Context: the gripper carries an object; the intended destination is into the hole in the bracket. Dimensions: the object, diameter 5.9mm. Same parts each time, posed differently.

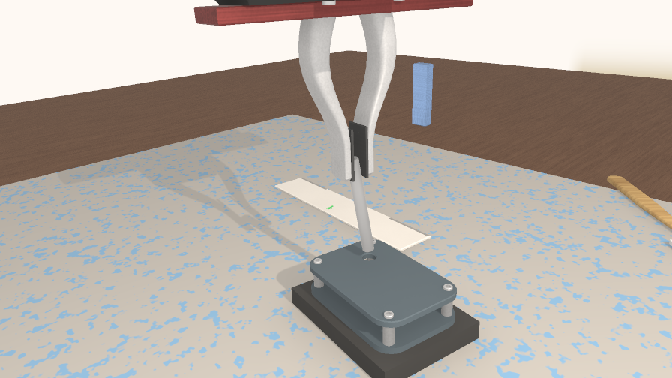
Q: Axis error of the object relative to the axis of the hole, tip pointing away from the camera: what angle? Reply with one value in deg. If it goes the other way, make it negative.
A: +4

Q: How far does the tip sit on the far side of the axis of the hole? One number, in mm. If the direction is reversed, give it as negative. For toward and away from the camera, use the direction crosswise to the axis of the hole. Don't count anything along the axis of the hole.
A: -1.7
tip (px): [368, 249]
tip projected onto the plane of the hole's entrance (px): [368, 258]
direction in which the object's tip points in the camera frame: [0.18, 0.89, 0.42]
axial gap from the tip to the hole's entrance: 5.0 mm

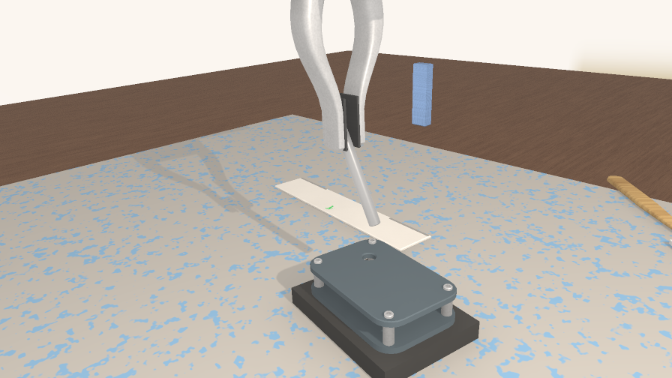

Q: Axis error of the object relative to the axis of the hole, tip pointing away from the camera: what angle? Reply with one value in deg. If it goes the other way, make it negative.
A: -11

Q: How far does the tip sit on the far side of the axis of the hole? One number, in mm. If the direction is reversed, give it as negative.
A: -3.1
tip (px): [375, 224]
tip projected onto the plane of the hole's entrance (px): [375, 259]
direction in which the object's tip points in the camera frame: [0.34, 0.93, 0.15]
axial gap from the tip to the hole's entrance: 19.6 mm

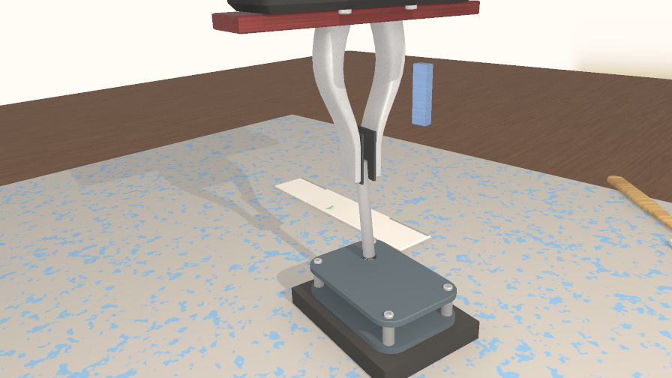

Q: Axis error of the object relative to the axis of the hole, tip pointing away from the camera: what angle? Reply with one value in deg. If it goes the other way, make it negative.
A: -3

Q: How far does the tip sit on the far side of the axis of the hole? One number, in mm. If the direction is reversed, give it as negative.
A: -2.1
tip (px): [369, 255]
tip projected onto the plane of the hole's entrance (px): [369, 258]
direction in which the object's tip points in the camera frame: [0.10, 0.94, 0.32]
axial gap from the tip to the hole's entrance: 1.6 mm

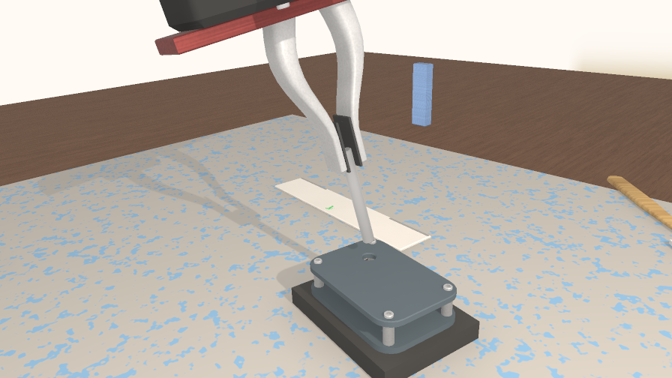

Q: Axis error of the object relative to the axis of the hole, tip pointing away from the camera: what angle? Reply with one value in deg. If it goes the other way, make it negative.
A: +2

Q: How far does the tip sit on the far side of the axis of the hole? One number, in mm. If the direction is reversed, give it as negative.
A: 0.0
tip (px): [368, 240]
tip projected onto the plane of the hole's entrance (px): [369, 256]
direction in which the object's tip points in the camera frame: [0.25, 0.89, 0.39]
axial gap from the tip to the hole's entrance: 9.1 mm

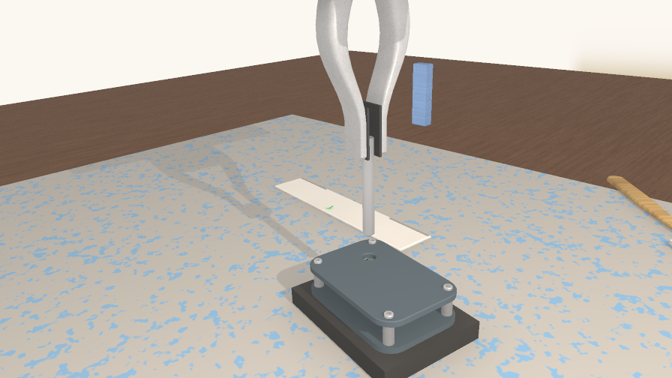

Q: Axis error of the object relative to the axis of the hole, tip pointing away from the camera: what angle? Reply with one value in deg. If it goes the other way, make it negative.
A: 0

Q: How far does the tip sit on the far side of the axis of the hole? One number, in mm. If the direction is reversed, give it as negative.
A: 0.0
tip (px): [368, 233]
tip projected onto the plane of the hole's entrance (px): [369, 256]
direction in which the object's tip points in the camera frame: [0.03, 0.93, 0.37]
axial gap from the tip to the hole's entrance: 13.1 mm

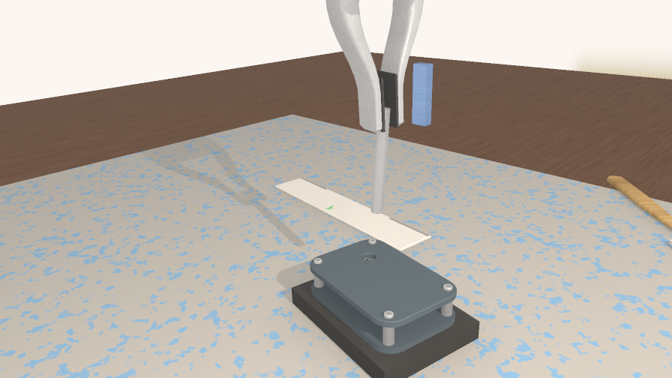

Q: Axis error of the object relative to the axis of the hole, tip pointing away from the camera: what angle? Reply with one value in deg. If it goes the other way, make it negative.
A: -5

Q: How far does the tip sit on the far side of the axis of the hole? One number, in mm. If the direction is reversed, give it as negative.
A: -4.9
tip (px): [376, 211]
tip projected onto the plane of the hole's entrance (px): [377, 261]
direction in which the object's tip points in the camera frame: [-0.04, 0.96, 0.29]
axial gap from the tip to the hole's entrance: 27.1 mm

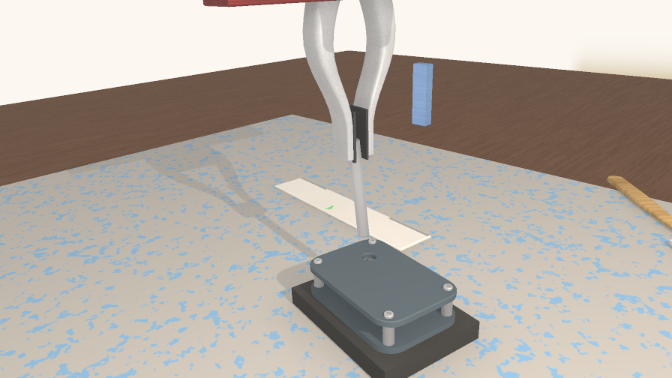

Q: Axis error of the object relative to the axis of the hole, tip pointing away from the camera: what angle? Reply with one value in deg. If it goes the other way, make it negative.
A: -3

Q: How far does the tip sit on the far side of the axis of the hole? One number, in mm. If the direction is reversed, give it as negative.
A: +3.1
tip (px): [363, 235]
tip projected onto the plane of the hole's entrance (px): [363, 253]
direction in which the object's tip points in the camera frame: [0.11, 0.94, 0.32]
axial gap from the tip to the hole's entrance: 10.6 mm

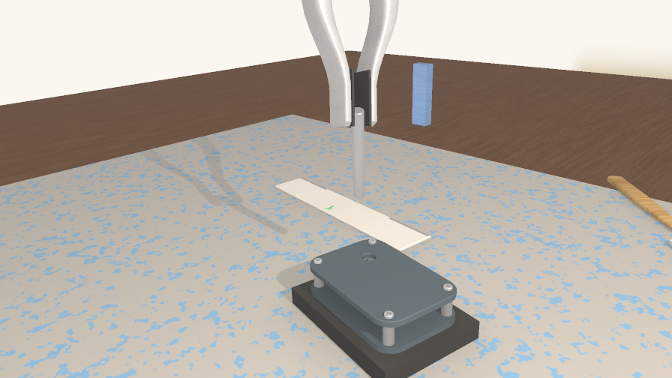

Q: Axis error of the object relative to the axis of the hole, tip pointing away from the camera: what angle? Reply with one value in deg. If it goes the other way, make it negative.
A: +19

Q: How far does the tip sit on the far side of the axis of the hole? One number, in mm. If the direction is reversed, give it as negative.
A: +7.0
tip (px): [359, 195]
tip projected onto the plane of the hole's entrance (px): [360, 249]
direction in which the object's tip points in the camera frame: [0.05, 0.75, 0.65]
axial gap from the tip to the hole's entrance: 30.6 mm
